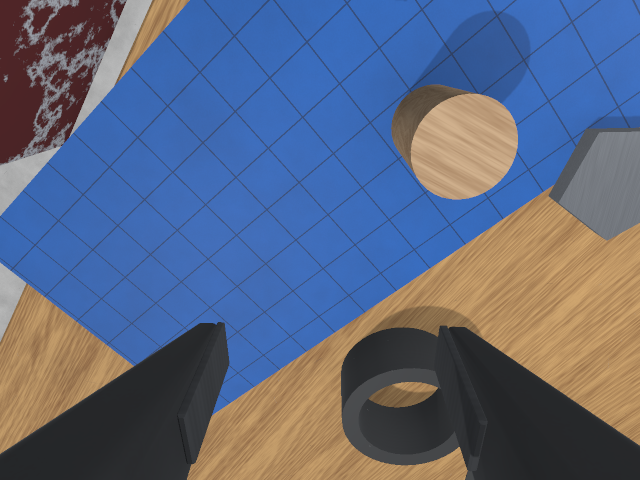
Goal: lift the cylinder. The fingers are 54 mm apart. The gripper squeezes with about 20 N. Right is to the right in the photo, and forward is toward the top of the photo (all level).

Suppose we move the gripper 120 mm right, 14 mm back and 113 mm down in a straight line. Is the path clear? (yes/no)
yes
